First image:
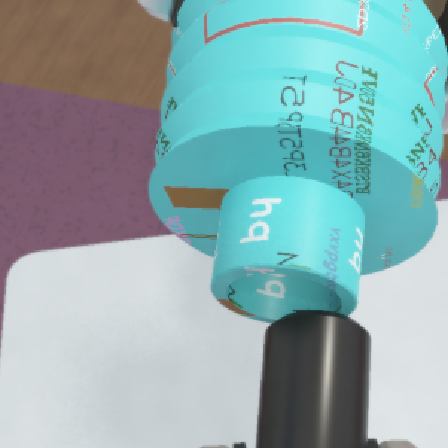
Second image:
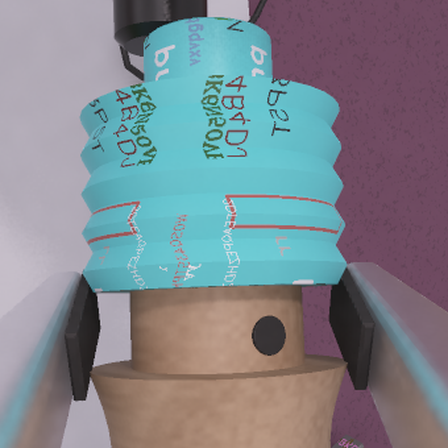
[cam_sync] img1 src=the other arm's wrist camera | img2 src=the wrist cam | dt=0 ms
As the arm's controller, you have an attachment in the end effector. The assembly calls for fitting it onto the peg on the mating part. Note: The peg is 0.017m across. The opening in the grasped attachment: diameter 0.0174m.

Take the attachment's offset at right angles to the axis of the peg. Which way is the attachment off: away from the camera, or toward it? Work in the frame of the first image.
toward
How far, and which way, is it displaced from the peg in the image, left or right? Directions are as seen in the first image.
5.6 mm left
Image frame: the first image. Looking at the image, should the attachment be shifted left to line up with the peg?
No
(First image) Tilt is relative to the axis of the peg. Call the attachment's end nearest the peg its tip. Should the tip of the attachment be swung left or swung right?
It should be swung right.
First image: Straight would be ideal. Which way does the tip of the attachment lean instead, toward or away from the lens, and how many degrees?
Away from the lens, 5°
